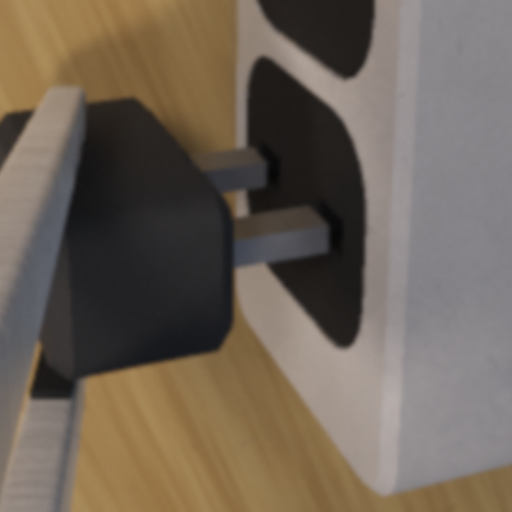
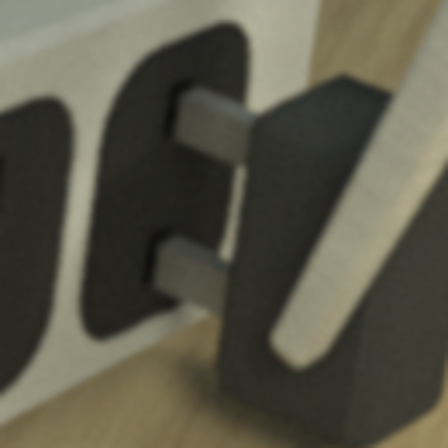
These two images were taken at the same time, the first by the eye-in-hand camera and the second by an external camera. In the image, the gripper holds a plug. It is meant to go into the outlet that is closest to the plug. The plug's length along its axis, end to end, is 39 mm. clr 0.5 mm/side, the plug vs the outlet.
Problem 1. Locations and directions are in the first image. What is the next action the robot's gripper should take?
It's lined up and straight, so push it straight in.
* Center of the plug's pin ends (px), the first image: (289, 195)
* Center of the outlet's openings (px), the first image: (298, 195)
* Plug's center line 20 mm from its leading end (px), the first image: (156, 216)
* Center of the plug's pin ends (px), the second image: (173, 187)
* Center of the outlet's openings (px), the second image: (167, 182)
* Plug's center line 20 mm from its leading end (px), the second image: (299, 242)
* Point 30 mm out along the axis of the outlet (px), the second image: (358, 265)
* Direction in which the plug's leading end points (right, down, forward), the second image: [-0.73, -0.31, 0.62]
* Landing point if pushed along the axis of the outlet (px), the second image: (166, 184)
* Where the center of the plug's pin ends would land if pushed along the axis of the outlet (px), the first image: (297, 194)
